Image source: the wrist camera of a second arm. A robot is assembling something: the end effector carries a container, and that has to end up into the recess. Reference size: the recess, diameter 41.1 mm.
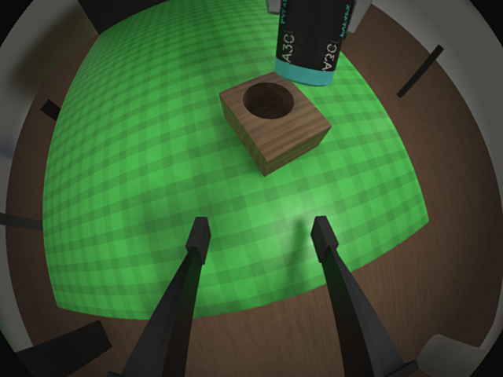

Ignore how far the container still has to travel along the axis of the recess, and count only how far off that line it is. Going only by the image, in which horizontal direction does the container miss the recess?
Rightward
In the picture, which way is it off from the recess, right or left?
right
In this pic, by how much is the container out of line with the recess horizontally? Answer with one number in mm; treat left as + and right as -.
-20.6 mm
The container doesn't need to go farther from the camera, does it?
Yes, it does.
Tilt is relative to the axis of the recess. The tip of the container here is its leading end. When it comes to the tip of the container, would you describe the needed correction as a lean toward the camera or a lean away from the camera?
Away
